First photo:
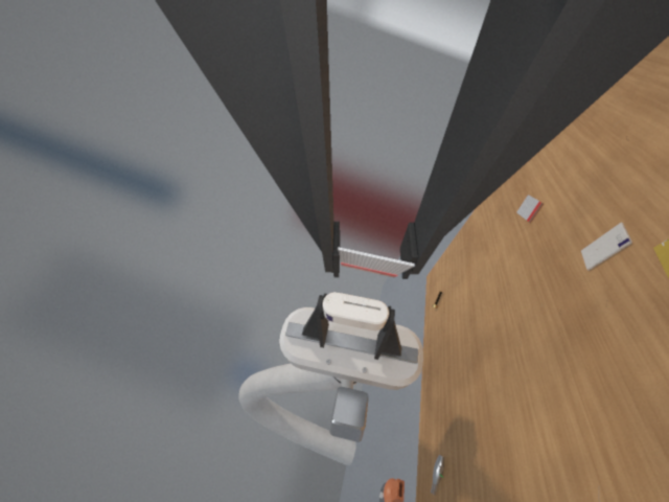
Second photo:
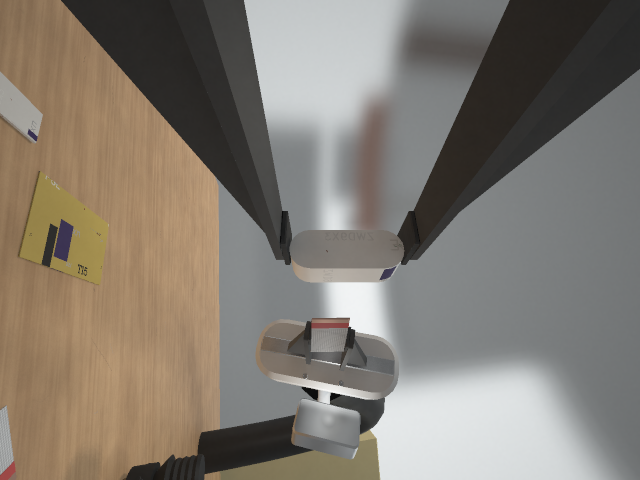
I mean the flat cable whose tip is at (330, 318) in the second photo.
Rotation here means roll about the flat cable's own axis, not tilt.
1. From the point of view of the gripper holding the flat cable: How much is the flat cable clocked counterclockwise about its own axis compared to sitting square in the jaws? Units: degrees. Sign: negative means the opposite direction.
-12
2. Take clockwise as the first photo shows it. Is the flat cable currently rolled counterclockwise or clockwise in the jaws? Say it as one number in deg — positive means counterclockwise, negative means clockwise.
-12
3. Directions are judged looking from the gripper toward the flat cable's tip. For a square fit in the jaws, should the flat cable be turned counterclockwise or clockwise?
Counterclockwise
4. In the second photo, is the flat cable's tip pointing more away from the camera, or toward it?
Toward
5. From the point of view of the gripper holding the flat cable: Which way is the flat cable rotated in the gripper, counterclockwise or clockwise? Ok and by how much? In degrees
Clockwise, 12°
